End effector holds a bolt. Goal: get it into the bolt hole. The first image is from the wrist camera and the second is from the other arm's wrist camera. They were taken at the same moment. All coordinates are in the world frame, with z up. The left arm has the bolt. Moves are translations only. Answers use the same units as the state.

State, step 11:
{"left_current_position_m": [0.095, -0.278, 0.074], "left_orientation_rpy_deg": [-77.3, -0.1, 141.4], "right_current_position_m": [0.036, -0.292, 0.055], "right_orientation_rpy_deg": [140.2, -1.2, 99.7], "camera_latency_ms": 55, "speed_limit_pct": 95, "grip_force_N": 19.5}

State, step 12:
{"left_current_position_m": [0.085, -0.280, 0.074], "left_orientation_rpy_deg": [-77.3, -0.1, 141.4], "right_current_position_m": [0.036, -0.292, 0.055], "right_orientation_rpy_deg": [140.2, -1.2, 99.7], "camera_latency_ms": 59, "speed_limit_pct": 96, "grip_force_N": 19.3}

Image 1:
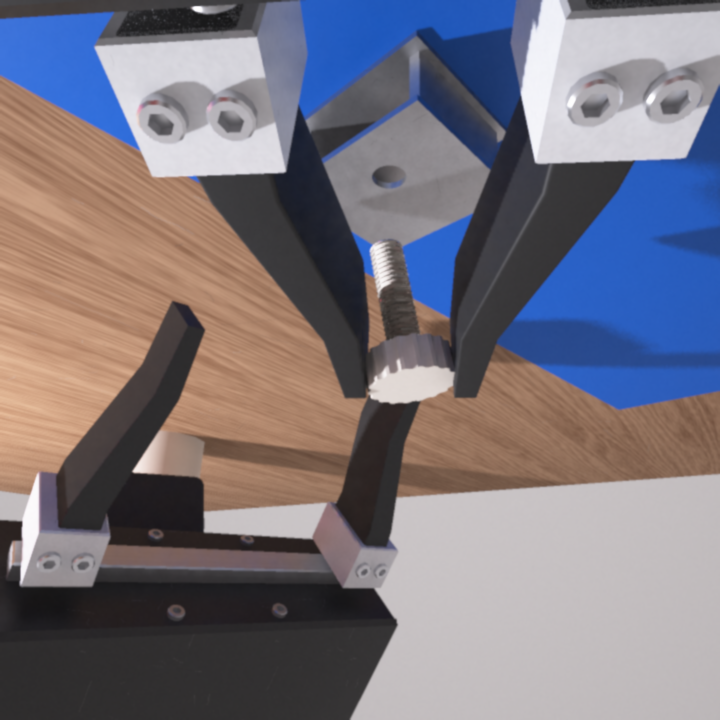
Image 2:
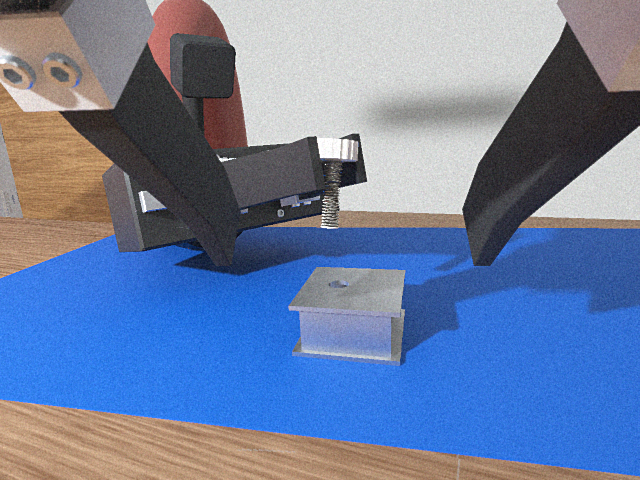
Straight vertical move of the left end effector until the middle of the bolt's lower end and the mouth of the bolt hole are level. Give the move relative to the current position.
[0.000, 0.000, -0.025]
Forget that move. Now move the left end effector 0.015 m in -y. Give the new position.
[0.085, -0.295, 0.074]
